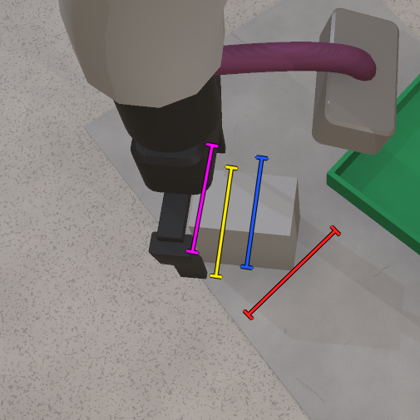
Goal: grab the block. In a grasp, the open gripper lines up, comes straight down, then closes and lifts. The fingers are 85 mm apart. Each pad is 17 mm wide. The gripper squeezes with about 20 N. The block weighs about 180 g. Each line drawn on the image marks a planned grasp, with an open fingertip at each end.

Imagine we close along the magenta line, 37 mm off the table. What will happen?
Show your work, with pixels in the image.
Open fingertips: [192, 251] and [212, 145]
Way in: clear.
The fingers overlap it by 32 mm from their tips.
Width at the pads: 44 mm
Once gripped, the pads press on it about 5° from head-on.
Weight: about 180 g
Center of mass: [247, 221], 33 mm horizontally from the middle of where it's gripped
The pads can hold that.
Answer: It's held firmly, and lifts cleanly.
